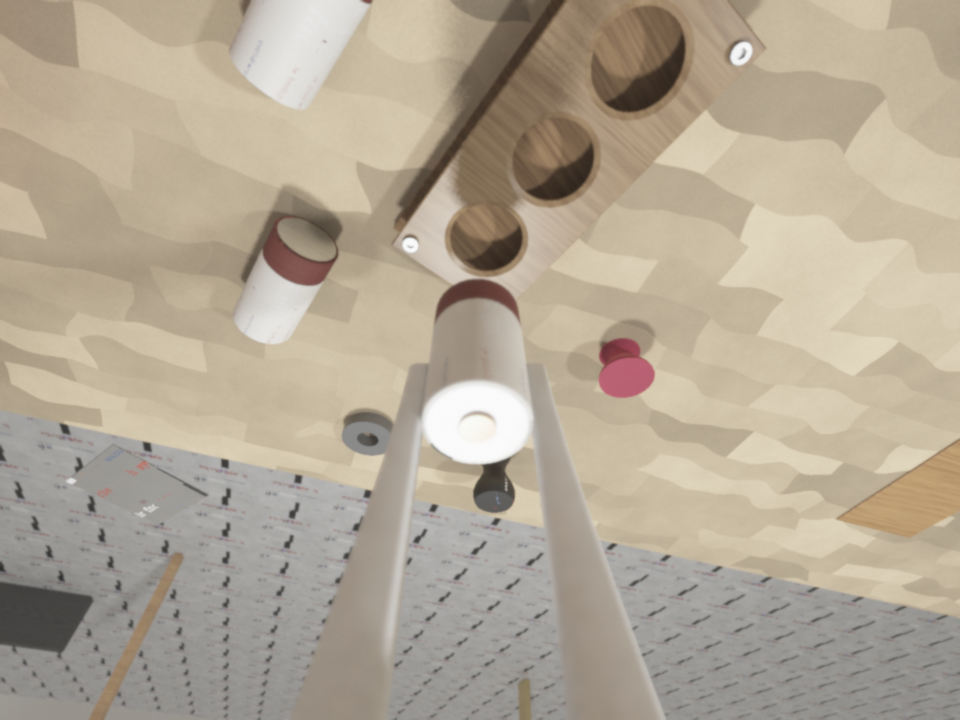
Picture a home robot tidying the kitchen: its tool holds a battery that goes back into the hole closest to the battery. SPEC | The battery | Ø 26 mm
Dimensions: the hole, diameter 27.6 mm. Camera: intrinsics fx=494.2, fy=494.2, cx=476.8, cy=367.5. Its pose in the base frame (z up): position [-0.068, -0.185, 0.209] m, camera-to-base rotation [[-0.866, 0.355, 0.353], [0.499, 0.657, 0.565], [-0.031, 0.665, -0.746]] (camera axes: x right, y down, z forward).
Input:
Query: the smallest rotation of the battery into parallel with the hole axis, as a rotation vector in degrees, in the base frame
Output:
[-4, 4, 0]

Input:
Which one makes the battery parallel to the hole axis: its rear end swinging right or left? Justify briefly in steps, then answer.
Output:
Tip at x=477, y=315
50 mm back along its center line: x=477, y=426
If it were straight, that would be at x=470, y=439
The difference has a component of 6.0 px right
At about 4.29 px/mm, that's 6.0 / 4.29 = 1.4 mm
Its rear end leans asin(1.4 / 50) = 2° that way, so its tip points left
Final answer: left

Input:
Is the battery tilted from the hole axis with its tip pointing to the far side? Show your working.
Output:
If it were straight, the battery would be seen about 36° from end-on
It's seen about 30° from end-on
Its rear end leans 36 - 30 = 6° to the near side, so its tip points to the far side
Final answer: yes

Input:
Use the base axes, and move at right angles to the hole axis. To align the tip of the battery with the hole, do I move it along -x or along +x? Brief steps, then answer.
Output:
Move right ≈ 1.9 mm, along [-0.85, 0.53, 0.00]
Move to the far side ≈ -2.3 mm, along [0.53, 0.85, 0.00]
x: 1.9 × -0.85 + -2.3 × 0.53 = -2.8 mm
Final answer: -x

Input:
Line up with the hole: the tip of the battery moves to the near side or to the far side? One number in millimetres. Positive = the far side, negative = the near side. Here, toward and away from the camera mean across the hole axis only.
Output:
-2.3

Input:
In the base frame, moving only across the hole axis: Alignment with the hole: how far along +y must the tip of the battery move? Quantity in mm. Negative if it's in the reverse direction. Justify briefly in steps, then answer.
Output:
Move right ≈ 1.9 mm, along [-0.85, 0.53, 0.00]
Move to the far side ≈ -2.3 mm, along [0.53, 0.85, 0.00]
y: 1.9 × 0.53 + -2.3 × 0.85 = -0.9 mm
Final answer: -0.9

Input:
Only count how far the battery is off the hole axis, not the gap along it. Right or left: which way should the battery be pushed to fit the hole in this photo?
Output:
It should be pushed to the right.

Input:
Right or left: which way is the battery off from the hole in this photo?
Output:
It's off to the left.

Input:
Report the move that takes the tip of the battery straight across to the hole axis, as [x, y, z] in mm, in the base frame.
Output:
[-2.9, -1.0, 0.0]
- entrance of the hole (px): x=486, y=241
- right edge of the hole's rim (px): x=522, y=242
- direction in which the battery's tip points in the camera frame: [0.00, -0.59, 0.80]
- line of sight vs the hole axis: 27°
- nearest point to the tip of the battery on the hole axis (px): x=483, y=309
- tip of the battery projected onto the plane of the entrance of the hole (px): x=481, y=246
